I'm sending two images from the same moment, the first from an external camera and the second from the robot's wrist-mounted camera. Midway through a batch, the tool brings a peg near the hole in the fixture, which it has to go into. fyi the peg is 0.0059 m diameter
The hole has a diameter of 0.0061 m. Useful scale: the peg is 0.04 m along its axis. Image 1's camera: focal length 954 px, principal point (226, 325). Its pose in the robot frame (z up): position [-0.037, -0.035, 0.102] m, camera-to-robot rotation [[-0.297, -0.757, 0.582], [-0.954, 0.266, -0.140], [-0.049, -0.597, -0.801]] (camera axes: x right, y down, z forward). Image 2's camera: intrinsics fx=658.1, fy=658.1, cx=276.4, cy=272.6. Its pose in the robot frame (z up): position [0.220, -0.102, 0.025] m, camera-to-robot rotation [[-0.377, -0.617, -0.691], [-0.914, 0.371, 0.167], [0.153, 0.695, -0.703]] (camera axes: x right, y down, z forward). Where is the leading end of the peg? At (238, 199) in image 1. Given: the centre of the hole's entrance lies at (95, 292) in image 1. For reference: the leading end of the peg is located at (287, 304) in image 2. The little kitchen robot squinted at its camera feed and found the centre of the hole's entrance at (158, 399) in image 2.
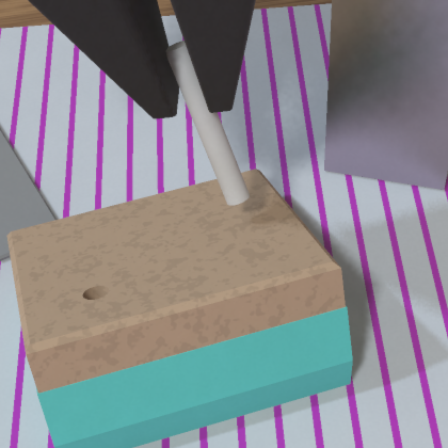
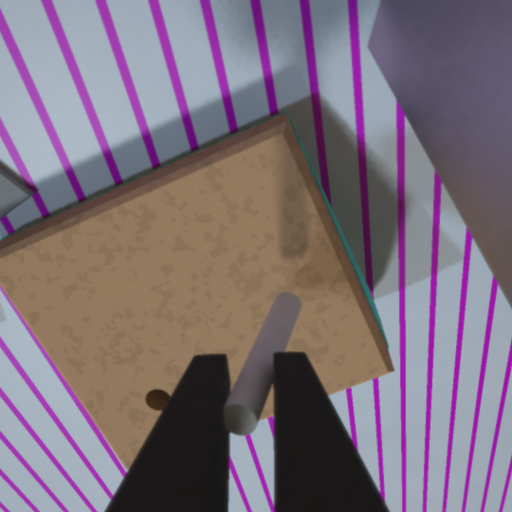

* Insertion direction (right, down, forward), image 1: [0.16, 0.84, 0.53]
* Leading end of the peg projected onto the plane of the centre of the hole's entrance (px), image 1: (242, 225)
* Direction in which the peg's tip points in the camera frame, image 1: [0.36, 0.81, 0.47]
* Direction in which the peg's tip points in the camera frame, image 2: [0.21, -0.41, 0.89]
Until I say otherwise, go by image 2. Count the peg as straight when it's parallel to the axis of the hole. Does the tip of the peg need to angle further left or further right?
Further left
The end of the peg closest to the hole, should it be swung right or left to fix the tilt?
It should be swung left.
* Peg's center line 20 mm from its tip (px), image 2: (266, 354)
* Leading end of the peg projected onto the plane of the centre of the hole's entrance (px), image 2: (287, 289)
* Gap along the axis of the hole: 7.1 mm
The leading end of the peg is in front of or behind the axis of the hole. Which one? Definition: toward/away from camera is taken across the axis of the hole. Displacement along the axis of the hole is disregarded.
In front
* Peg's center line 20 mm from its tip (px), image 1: (208, 124)
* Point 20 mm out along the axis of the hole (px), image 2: (142, 456)
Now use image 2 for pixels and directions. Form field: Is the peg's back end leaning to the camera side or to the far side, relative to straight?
The back end leans 2° to the far side.
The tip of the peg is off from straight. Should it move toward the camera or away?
away
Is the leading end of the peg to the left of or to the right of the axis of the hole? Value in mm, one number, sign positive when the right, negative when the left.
25.1
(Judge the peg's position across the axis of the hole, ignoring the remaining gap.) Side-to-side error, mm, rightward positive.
25.1 mm
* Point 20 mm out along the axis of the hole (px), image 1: (74, 214)
